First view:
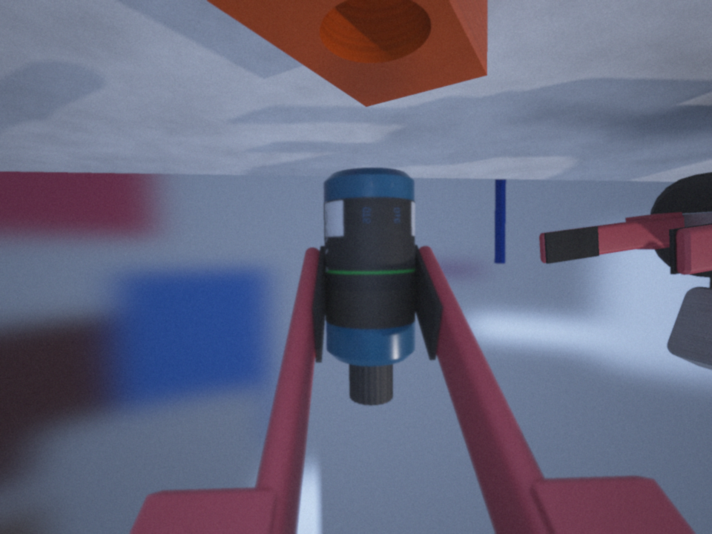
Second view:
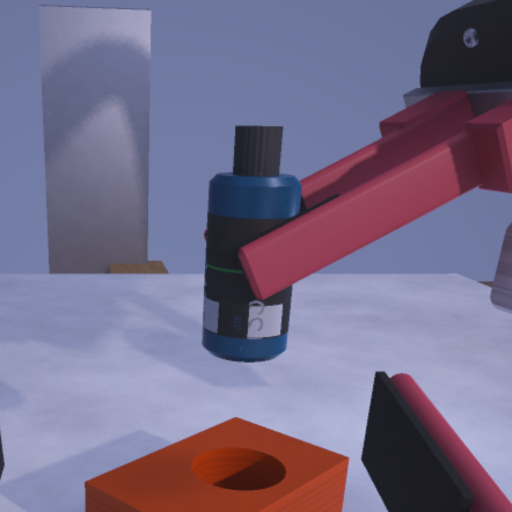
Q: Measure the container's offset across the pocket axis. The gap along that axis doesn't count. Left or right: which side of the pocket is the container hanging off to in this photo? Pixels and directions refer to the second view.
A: left

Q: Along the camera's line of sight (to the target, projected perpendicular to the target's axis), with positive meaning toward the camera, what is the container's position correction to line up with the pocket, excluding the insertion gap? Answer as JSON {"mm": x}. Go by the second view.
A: {"mm": 1.8}

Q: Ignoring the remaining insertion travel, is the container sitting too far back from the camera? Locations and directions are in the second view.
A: Yes.
